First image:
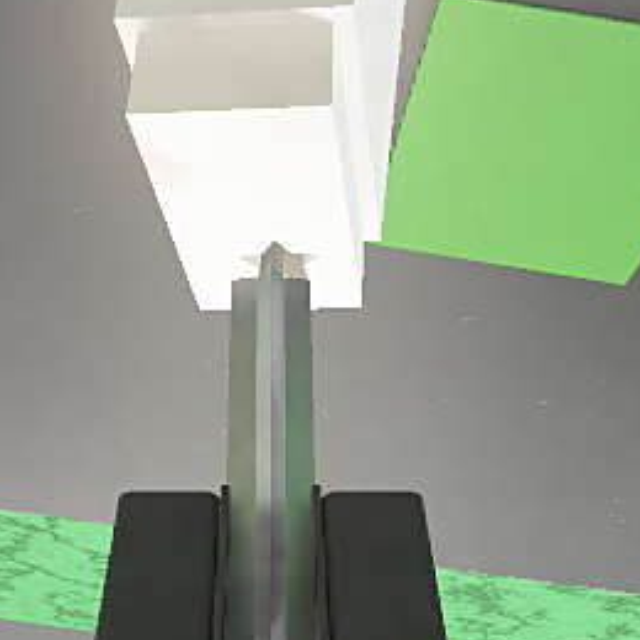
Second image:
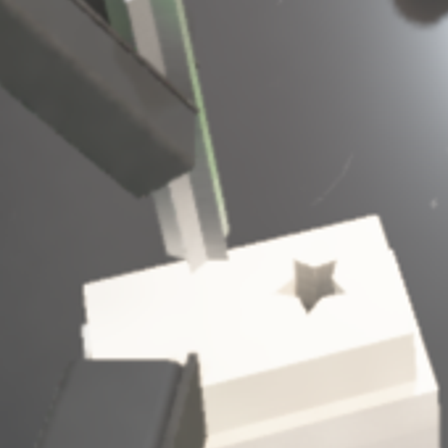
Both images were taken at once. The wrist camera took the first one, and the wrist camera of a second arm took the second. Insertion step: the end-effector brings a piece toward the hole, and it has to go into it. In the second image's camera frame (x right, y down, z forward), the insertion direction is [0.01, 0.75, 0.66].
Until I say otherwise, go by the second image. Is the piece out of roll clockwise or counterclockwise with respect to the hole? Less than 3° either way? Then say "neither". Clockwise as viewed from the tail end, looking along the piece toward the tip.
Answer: Clockwise

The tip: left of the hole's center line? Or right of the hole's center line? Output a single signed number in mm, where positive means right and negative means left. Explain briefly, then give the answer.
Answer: Tip at [201, 249], hole at [311, 283]
Gap along the axis ≈ 14.6 mm
Pushed straight in, it lands at [212, 300]
Its miss has a component of 100.5 px left
Scale that way ≈ 5.54 px/mm
Offset = 100.5 / 5.54 = 18.1 mm
Final answer: -18.1

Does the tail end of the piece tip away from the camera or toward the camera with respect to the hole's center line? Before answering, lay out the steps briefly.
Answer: If it were straight, the piece would be seen about 40° from end-on
It's seen about 43° from end-on
Its tail end leans 43 - 40 = 3° away from the camera, so its tip points toward the camera
Final answer: Away
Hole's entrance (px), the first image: [279, 263]
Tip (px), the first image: [270, 286]
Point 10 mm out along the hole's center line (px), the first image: [276, 317]
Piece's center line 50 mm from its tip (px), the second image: [152, 29]
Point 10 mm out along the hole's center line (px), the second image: [307, 249]
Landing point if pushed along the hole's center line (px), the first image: [275, 201]

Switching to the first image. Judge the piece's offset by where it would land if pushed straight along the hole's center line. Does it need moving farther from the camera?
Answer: Yes.
